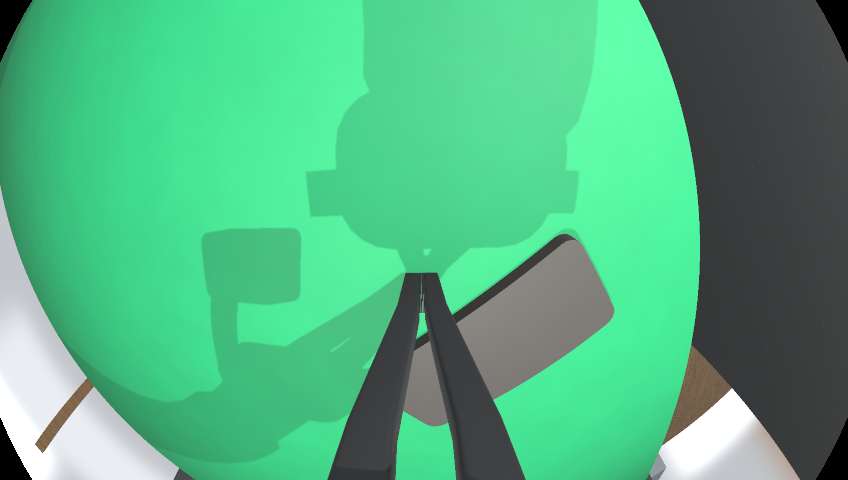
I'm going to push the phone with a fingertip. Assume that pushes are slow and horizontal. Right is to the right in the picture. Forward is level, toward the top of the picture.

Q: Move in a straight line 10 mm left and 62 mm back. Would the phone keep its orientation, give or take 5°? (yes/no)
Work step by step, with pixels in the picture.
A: The push goes from (421, 281) to (405, 372).
In the picture, it goes mostly down.
The center of mass is at (492, 352).
The push's line passes left of the center of mass.
Pushing down, left of the center of mass, turns it counterclockwise.
Answer: no

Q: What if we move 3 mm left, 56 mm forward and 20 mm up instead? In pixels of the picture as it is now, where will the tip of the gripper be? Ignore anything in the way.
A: (413, 164)

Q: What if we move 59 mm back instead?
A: (422, 368)
